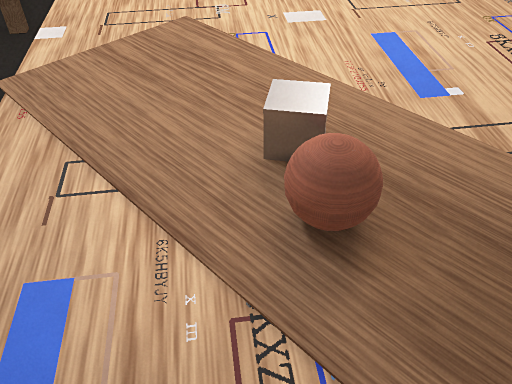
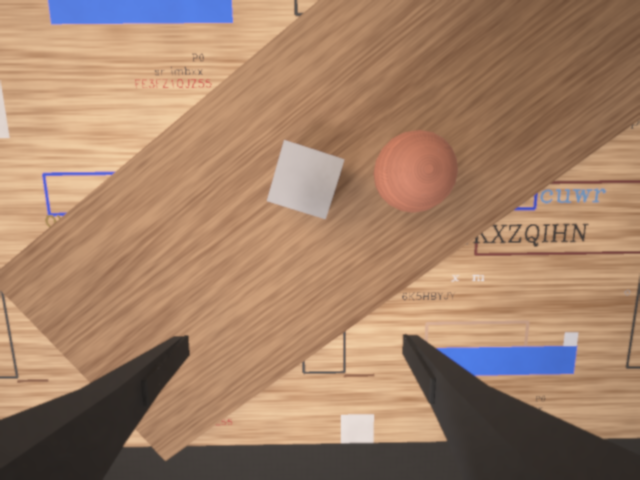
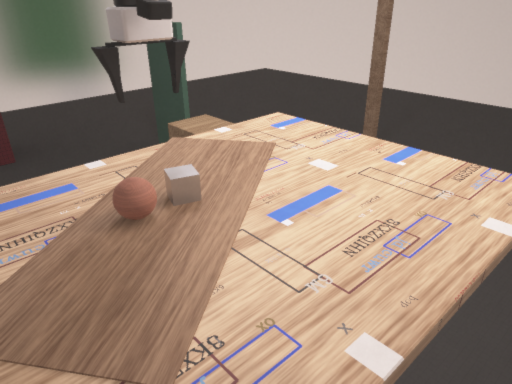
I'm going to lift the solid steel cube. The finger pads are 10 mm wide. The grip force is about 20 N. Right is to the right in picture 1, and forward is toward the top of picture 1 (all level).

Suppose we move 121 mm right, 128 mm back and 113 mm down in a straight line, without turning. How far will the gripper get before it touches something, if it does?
About 187 mm
